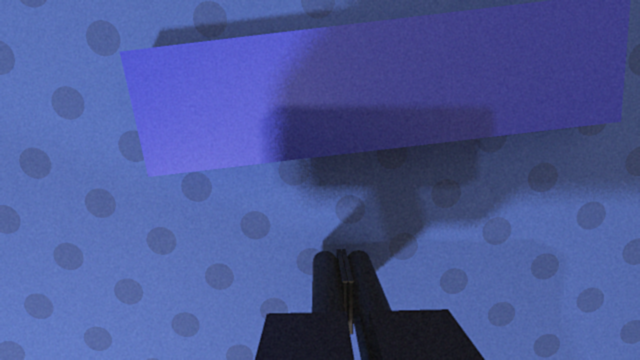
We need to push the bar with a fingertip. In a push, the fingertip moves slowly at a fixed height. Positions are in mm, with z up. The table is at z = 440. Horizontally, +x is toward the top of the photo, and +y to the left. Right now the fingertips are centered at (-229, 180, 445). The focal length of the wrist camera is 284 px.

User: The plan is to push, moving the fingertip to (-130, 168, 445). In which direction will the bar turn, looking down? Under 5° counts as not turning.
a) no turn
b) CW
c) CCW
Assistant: b

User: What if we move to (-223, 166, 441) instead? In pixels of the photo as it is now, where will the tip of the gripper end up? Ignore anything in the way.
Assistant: (372, 255)

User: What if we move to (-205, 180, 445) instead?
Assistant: (341, 218)

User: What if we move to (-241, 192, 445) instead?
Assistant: (313, 297)

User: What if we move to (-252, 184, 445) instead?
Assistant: (330, 320)

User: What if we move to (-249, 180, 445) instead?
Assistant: (340, 313)
